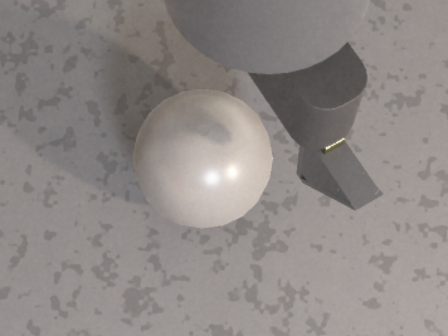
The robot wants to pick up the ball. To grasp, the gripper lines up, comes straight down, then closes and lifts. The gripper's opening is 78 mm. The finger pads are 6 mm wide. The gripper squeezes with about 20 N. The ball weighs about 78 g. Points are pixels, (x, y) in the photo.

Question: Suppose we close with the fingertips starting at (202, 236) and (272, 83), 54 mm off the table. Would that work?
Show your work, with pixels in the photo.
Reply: Way in: clear.
The fingers overlap it by 5 mm from their tips.
They meet a corner or a slope.
That's too steep for friction to hold.
Answer: No
